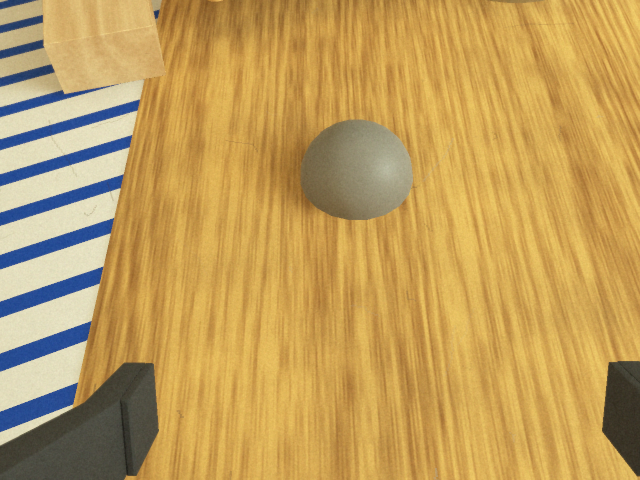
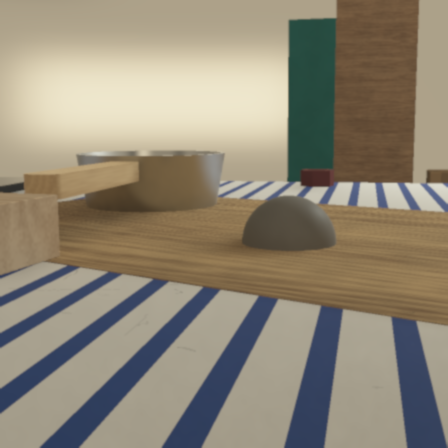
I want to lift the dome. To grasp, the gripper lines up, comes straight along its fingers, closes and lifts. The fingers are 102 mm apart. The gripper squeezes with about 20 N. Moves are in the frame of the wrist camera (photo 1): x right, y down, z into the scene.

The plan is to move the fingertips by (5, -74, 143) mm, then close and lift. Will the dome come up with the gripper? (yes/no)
yes
